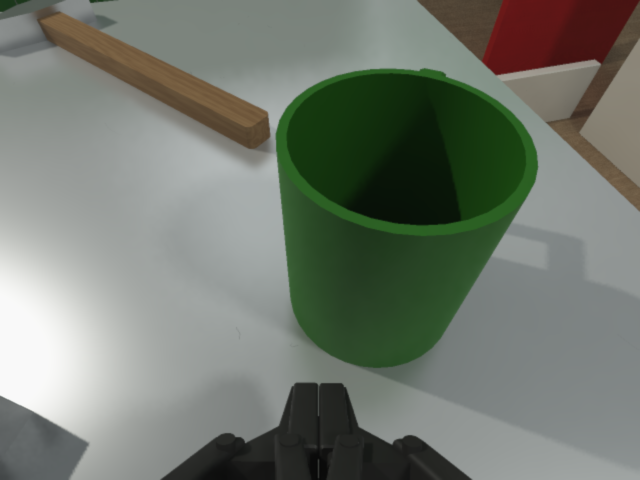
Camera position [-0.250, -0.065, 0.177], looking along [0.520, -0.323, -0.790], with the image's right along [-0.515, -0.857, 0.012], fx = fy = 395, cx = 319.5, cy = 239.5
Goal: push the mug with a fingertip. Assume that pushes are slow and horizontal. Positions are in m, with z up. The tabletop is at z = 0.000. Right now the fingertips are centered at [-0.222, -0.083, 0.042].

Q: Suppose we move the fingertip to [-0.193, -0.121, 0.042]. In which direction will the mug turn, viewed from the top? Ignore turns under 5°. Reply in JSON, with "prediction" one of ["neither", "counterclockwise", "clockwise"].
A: {"prediction": "neither"}

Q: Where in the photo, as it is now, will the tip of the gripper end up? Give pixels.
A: [363, 292]

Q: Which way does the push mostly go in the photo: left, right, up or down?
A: up

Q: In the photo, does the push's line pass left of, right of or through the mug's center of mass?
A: Through it

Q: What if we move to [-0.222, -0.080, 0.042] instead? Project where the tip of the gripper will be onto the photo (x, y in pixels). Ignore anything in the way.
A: [311, 419]

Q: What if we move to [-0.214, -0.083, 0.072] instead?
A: [303, 358]

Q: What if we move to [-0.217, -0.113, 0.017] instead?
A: [373, 377]

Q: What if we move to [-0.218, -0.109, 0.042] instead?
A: [375, 361]
